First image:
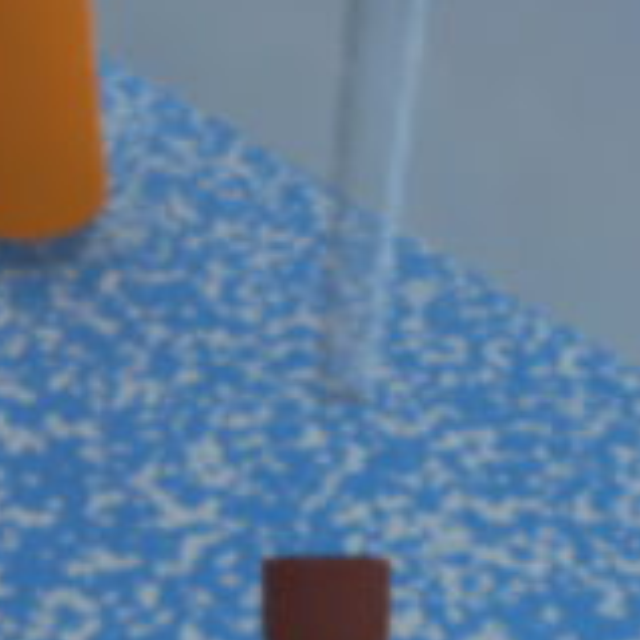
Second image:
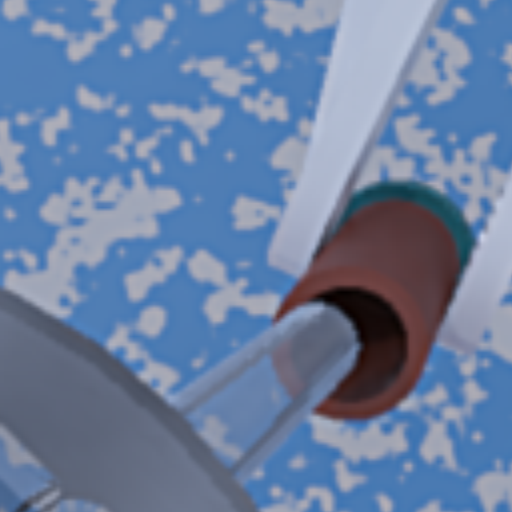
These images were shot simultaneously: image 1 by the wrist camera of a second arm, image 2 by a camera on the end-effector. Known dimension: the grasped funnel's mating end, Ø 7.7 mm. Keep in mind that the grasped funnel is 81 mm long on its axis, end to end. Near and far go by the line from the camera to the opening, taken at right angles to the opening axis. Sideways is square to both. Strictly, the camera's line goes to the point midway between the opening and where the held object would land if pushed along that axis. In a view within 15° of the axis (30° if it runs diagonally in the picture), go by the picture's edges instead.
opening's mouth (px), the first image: [326, 558]
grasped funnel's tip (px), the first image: [344, 400]
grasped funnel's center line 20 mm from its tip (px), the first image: [367, 182]
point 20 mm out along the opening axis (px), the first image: [326, 354]
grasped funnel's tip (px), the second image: [317, 344]
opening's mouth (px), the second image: [348, 344]
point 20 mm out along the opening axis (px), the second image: [310, 411]
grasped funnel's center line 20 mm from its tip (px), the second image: [233, 418]
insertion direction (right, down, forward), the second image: [-0.02, -0.12, 0.99]
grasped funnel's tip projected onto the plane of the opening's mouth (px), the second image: [346, 299]
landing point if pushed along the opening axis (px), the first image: [343, 559]

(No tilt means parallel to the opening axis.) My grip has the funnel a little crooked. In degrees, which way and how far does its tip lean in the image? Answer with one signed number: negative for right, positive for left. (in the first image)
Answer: 6°

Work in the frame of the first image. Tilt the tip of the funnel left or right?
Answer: Right

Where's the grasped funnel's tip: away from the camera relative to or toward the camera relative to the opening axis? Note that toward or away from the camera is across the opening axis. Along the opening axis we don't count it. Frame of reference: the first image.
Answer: toward

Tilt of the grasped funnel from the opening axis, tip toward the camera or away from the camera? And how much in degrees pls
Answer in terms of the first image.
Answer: toward, 3 degrees

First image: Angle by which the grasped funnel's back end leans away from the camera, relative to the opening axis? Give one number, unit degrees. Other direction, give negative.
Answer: 3

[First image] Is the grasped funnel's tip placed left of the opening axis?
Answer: no

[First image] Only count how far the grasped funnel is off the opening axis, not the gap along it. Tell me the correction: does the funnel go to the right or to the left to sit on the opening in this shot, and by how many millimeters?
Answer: To the left, 1.8 millimeters

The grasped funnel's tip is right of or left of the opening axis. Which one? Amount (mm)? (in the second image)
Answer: left, 2.1 mm

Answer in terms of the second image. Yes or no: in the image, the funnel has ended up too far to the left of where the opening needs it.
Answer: Yes
